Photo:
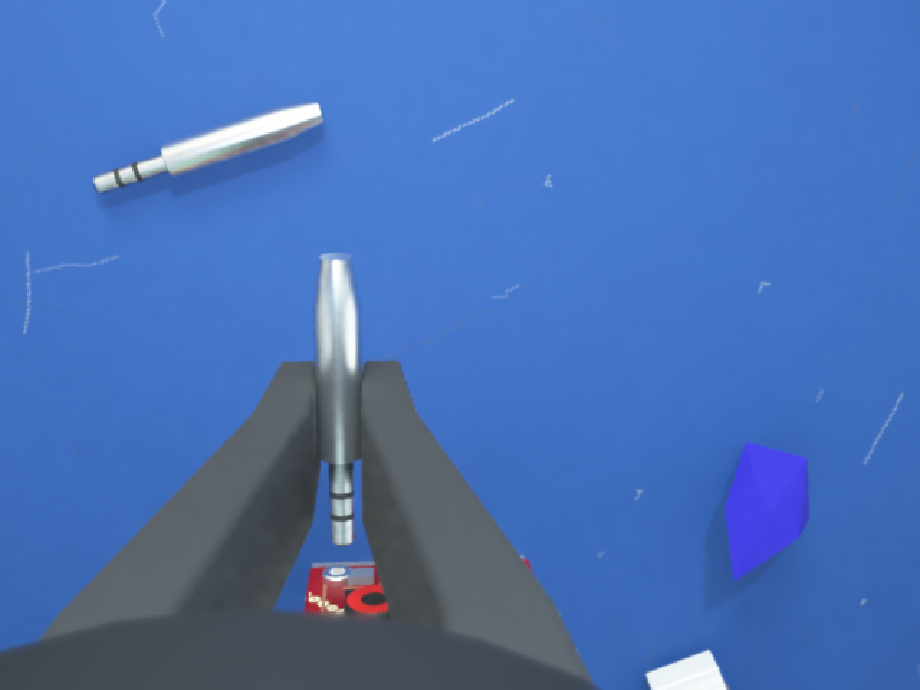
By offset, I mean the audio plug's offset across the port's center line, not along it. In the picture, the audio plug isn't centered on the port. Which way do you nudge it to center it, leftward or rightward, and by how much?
Rightward, 4 mm
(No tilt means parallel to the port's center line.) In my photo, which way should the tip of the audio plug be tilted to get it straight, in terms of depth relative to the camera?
Toward the camera
